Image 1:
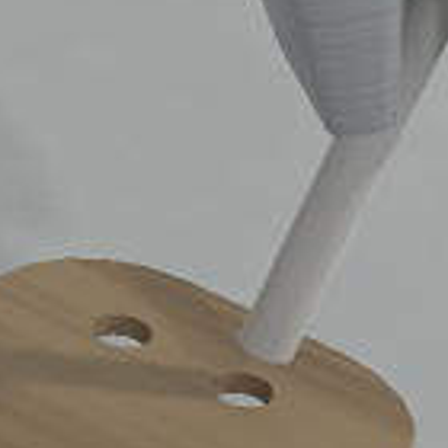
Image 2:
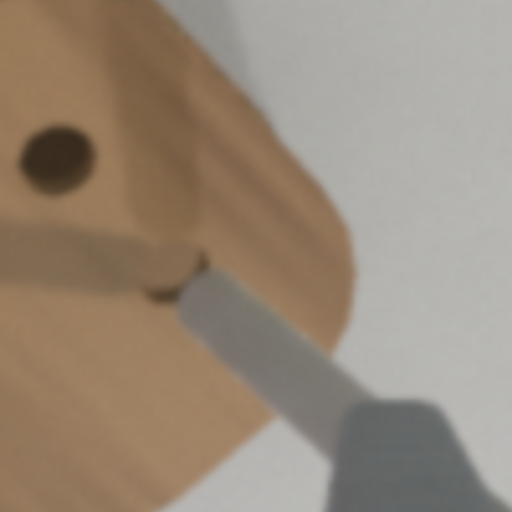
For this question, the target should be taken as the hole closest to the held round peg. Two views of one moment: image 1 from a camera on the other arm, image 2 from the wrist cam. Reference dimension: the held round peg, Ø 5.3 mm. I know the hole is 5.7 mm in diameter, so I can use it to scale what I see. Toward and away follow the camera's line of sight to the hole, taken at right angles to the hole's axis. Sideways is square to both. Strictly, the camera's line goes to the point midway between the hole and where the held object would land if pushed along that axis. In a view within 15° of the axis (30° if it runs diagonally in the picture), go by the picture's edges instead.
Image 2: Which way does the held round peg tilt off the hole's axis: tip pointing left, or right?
left

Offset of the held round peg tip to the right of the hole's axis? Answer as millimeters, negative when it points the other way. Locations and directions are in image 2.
1.2

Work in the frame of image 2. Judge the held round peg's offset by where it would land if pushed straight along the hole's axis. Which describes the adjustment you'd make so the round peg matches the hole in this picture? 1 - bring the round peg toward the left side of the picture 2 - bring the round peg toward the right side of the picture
1
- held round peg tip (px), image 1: [264, 347]
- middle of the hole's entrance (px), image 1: [243, 389]
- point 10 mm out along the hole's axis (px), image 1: [261, 296]
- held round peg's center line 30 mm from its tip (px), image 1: [404, 59]
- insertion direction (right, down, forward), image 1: [-0.08, 0.80, 0.60]
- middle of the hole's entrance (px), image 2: [173, 272]
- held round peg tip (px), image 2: [207, 301]
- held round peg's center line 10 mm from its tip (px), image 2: [286, 370]
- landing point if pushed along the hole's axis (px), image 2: [189, 270]
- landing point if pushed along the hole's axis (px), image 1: [256, 388]

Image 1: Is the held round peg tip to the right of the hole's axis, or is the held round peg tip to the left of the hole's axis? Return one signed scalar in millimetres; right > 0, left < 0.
1.2

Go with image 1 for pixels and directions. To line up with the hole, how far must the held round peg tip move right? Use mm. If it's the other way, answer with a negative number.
-1.2
